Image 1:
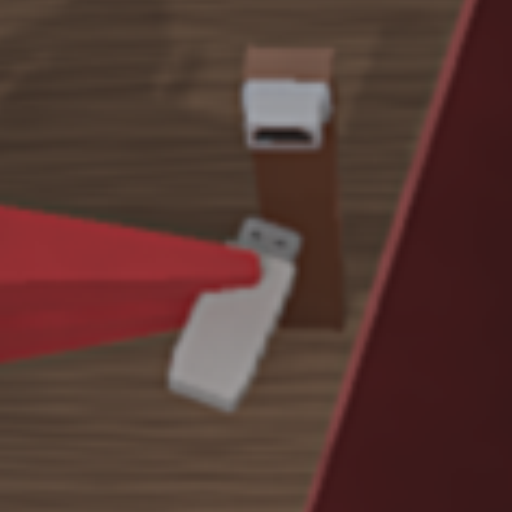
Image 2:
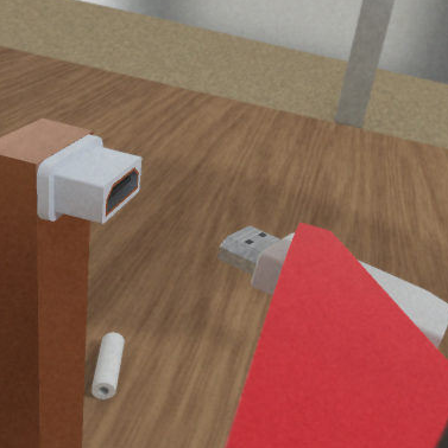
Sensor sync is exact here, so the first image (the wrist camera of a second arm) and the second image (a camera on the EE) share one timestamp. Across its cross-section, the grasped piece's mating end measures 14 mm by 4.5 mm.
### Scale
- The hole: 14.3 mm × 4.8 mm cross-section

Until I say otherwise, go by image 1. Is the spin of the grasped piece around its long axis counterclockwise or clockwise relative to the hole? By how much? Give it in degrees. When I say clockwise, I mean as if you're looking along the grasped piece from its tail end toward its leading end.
clockwise, 8°
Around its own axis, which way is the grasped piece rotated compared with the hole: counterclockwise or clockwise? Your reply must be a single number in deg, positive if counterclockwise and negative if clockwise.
-8
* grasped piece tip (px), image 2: (235, 239)
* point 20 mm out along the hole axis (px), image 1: (274, 199)
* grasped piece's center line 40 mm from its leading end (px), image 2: (413, 322)
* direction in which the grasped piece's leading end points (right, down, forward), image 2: [-0.88, -0.39, 0.27]
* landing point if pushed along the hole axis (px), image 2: (121, 210)
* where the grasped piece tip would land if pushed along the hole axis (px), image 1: (284, 148)
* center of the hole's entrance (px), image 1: (282, 135)
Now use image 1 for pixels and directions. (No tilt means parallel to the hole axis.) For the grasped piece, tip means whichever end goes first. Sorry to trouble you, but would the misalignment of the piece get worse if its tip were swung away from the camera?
No
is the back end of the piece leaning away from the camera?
yes
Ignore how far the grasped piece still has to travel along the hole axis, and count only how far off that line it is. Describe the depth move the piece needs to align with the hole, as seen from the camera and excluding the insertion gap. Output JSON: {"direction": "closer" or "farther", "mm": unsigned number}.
{"direction": "closer", "mm": 5.1}
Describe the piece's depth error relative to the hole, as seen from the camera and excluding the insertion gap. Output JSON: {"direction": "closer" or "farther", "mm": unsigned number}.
{"direction": "farther", "mm": 5.1}
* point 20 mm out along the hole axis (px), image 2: (215, 212)
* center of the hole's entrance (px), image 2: (123, 188)
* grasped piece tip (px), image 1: (274, 229)
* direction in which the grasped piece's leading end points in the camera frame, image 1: [0.31, -0.82, 0.48]
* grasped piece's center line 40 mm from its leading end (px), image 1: (210, 372)
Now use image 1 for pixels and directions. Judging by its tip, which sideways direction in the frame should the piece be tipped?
Left
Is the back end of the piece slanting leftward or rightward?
It slants leftward.
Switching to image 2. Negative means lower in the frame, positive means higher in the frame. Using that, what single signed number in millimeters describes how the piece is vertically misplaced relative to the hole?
-4.5 mm
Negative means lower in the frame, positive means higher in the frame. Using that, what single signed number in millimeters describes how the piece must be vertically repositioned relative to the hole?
+4.5 mm
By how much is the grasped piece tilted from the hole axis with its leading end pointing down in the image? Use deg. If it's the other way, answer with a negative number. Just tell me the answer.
-9
